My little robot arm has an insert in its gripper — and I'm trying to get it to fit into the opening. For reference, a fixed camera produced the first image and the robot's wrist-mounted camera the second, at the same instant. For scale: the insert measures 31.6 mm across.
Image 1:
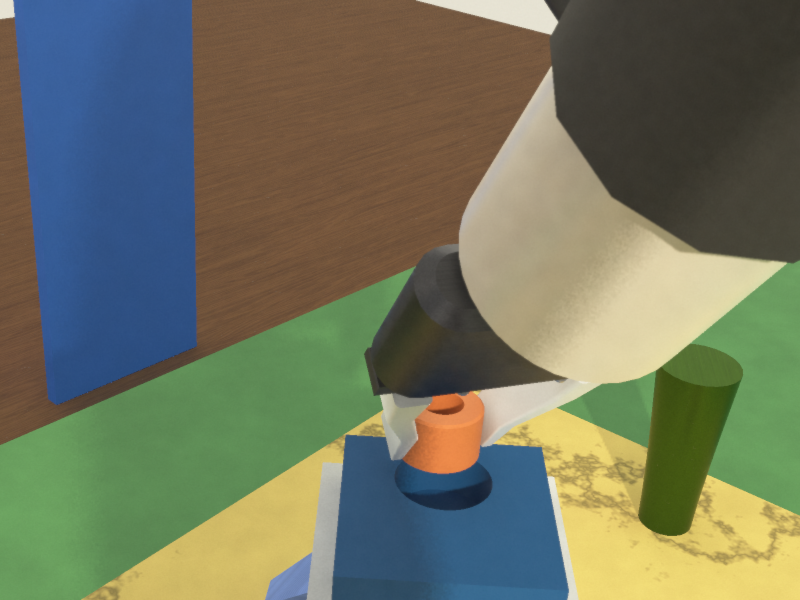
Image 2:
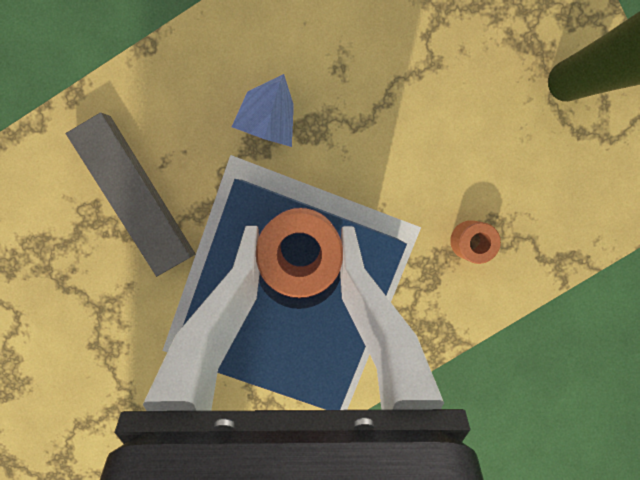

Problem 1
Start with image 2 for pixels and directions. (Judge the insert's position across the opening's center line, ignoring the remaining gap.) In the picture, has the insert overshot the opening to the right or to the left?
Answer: It has overshot to the right.

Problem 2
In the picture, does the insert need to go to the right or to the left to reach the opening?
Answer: It needs to go to the left.

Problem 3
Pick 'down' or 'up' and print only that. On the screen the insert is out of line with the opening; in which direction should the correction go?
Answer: down

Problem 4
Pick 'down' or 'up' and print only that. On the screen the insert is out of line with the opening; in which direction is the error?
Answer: up
